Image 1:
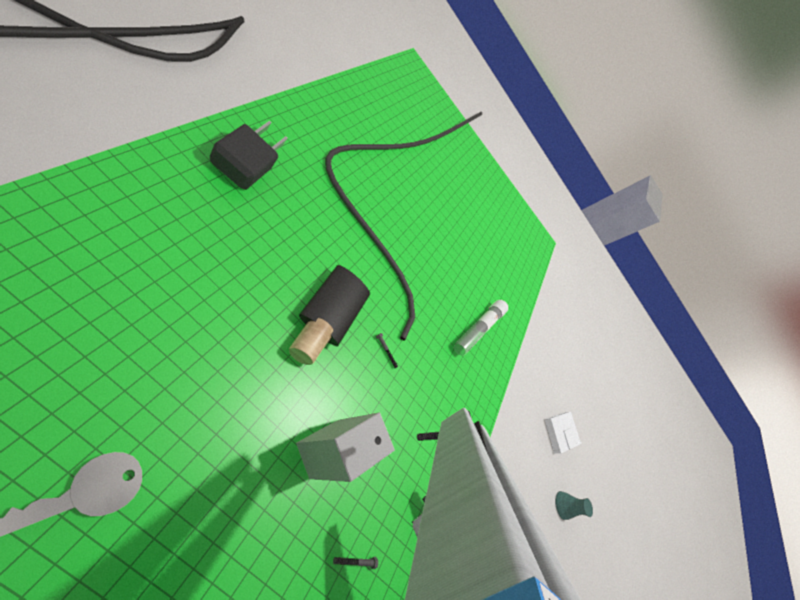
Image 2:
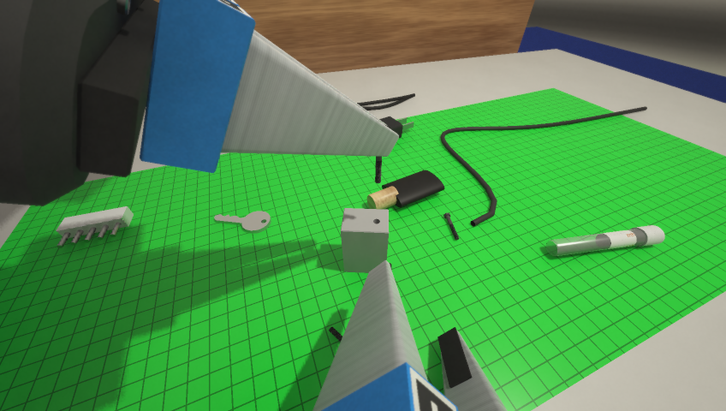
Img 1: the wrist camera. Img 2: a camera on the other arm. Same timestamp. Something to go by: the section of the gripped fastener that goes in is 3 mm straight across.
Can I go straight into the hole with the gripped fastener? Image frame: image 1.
Yes. It's lined up and straight, so slide it straight in.
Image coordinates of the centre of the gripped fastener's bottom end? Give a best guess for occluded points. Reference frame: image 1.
[418, 437]
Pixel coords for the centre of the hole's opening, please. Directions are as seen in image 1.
[378, 440]
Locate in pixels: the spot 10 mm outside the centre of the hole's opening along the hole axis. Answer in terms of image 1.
[391, 439]
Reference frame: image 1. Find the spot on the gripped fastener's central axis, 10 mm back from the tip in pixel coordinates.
[436, 435]
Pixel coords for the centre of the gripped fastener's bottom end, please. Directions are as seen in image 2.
[378, 181]
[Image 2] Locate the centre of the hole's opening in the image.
[376, 221]
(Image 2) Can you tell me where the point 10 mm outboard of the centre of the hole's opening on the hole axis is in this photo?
[377, 208]
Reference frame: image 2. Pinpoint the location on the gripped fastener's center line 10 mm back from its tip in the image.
[378, 165]
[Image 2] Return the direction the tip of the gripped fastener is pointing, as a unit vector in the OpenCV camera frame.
[0.01, 0.73, 0.68]
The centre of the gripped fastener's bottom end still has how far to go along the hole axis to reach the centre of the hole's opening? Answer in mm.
28.5 mm
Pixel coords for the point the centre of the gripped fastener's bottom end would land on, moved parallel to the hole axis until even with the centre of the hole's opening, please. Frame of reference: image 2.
[376, 221]
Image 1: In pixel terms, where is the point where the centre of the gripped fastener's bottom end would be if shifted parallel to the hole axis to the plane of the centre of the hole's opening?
[378, 440]
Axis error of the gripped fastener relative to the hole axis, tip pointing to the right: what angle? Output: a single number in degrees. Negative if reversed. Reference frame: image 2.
0.0
